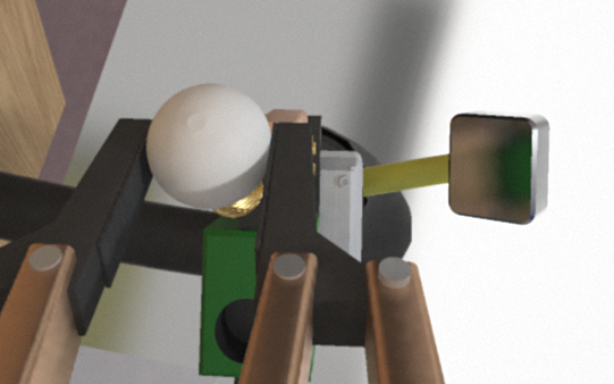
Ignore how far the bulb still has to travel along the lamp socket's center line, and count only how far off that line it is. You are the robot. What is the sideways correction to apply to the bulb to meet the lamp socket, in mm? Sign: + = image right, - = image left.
+2.4 mm

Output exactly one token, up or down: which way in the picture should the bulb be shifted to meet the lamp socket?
down

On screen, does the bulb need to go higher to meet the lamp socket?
No

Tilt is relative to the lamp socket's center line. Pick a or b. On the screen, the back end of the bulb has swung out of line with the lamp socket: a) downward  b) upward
b
